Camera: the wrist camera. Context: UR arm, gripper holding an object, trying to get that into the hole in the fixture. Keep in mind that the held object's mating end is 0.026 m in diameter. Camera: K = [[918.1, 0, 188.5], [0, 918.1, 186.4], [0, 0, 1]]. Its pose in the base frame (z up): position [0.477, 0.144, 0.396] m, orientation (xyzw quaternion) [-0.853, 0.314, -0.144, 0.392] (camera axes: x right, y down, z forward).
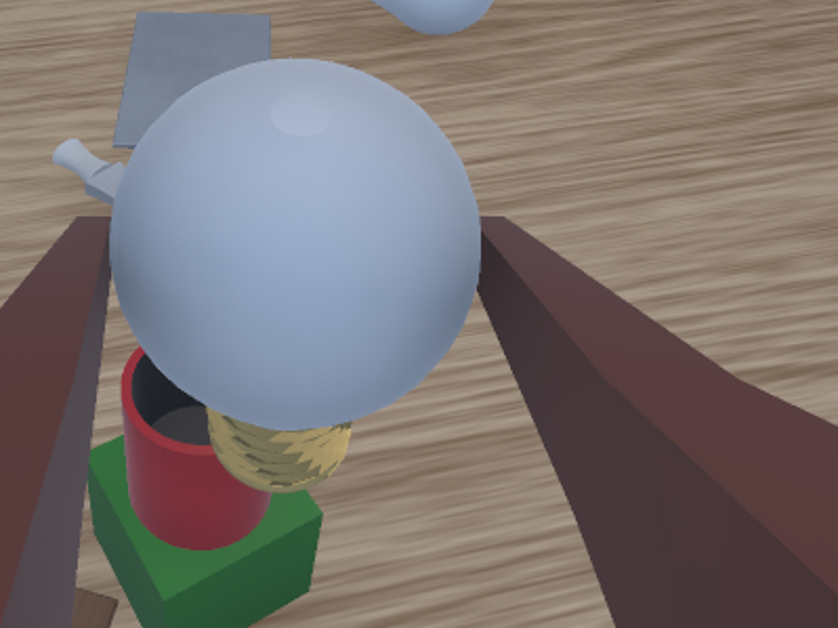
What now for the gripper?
Tilt the object's top 9 degrees farther from the camera, pivoting on its lower end. Move the object 14.7 mm left and 12.1 mm farther from the camera. Then push it straight in.

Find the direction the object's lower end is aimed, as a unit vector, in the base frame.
[0.13, 0.09, -0.99]

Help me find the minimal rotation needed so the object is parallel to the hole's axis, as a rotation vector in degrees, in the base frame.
[-5, 8, 0]

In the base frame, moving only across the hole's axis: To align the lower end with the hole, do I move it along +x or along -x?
-x

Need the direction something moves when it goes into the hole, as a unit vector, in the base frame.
[0.00, 0.00, -1.00]

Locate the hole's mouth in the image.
(201, 384)

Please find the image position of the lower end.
(277, 427)

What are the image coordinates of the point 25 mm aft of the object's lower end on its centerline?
(282, 357)

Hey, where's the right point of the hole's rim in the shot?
(271, 389)

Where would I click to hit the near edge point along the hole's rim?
(195, 444)

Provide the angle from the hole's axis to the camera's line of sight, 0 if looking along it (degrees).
37

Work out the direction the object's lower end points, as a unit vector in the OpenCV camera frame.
[0.04, 0.65, 0.76]

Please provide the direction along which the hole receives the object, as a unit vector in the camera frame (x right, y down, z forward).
[0.00, 0.76, 0.65]

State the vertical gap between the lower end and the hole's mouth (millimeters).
4.9

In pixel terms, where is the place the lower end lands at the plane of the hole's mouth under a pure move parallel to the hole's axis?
(276, 443)

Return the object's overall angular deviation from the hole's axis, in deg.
9

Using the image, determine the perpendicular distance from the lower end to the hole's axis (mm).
19.0
